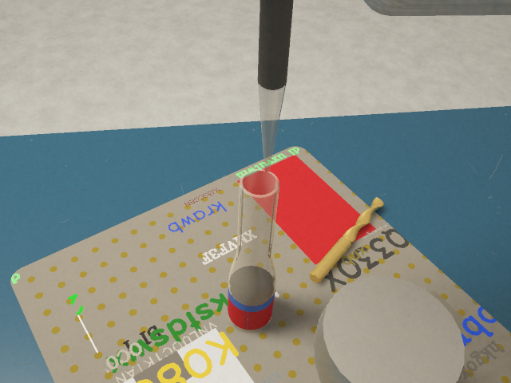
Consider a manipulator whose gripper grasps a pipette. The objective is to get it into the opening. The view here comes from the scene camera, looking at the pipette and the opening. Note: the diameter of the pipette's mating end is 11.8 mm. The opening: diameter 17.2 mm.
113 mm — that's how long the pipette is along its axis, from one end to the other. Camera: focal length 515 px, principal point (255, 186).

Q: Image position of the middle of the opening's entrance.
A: (259, 182)
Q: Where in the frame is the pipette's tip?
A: (267, 170)
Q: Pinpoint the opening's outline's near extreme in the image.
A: (258, 194)
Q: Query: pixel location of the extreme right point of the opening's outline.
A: (276, 183)
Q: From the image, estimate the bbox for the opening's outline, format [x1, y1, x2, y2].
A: [242, 170, 276, 194]
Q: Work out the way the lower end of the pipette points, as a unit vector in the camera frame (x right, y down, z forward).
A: [-0.02, 0.67, 0.74]
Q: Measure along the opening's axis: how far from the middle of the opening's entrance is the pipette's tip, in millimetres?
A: 8.1 mm
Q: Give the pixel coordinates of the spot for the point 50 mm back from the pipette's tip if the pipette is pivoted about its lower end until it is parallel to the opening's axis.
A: (274, 84)
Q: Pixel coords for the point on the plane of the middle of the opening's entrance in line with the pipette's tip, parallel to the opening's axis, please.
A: (266, 182)
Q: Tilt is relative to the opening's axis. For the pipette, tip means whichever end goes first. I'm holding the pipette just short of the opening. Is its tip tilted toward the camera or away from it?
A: Away from the camera.
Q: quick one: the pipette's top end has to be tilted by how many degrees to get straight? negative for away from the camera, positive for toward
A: -2.5°
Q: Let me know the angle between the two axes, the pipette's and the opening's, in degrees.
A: 2.8°
